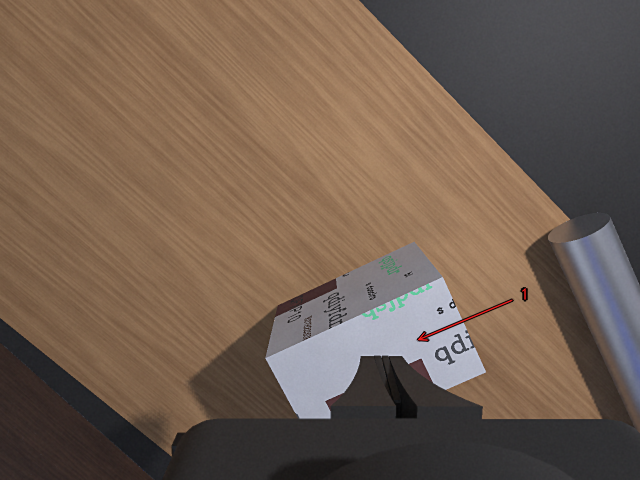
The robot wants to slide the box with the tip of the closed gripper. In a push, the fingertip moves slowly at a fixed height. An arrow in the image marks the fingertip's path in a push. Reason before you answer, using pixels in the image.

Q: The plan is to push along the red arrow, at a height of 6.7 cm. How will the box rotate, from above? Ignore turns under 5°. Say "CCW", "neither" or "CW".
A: Center of mass: (368, 334)
Path: (512, 300) to (418, 339)
The line of the push goes through the center of mass.
That leaves almost no lever to turn it.
Answer: neither
